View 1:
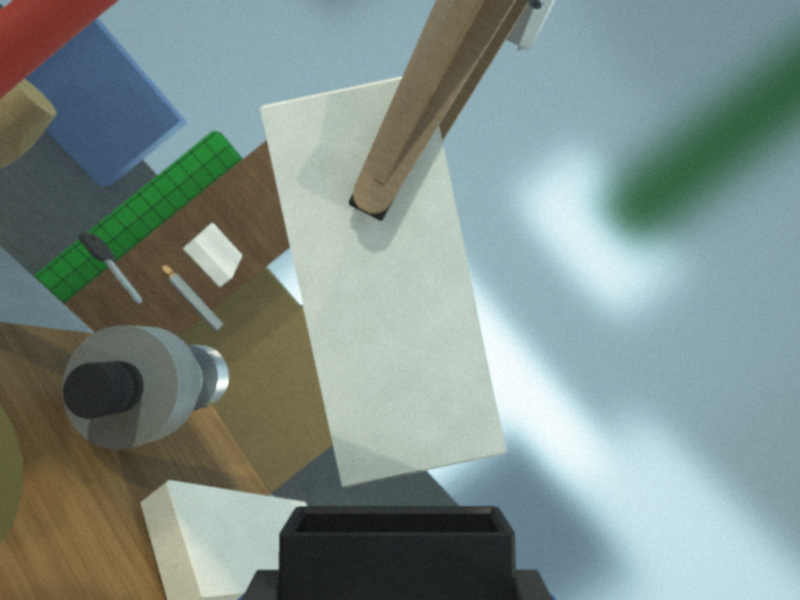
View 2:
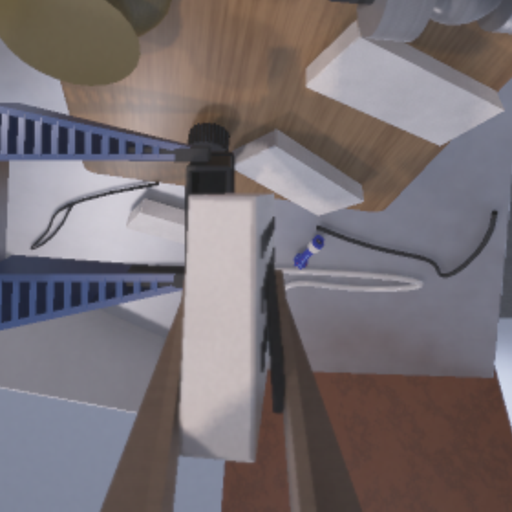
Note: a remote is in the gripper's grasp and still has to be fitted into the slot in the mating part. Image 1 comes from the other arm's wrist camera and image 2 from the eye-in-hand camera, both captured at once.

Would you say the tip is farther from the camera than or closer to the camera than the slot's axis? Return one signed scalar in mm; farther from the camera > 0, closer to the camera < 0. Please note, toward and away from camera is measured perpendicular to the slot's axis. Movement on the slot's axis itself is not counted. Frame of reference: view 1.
22.8

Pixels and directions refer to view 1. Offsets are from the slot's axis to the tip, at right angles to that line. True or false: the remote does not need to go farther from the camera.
True

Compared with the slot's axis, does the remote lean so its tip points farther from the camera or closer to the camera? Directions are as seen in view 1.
Farther

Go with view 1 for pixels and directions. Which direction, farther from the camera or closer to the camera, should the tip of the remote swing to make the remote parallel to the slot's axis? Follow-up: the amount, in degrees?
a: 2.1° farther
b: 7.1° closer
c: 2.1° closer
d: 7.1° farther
b

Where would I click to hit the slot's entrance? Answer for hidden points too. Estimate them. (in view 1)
(397, 519)

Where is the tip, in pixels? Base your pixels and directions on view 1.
(423, 463)

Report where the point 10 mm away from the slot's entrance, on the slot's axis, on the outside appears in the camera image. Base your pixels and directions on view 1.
(397, 476)

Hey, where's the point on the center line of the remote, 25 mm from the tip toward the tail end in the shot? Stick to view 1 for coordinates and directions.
(405, 377)

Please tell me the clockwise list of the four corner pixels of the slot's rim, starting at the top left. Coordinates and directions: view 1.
(305, 509), (488, 509), (500, 530), (293, 530)

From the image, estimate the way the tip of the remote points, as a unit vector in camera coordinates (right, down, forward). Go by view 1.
[0.21, 0.98, 0.03]

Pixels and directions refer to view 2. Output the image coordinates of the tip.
(258, 248)

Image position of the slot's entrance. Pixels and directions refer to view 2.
(207, 224)

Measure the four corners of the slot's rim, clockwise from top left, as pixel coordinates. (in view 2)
(191, 172), (224, 172), (224, 278), (190, 278)

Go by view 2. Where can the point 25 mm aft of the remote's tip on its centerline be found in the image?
(253, 256)

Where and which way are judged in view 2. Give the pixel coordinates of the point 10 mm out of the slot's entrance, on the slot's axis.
(206, 231)

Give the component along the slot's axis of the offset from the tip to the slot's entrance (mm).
8.2

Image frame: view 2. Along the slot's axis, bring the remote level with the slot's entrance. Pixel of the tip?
(257, 241)

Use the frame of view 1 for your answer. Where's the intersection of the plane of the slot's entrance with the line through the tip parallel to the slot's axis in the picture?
(423, 492)
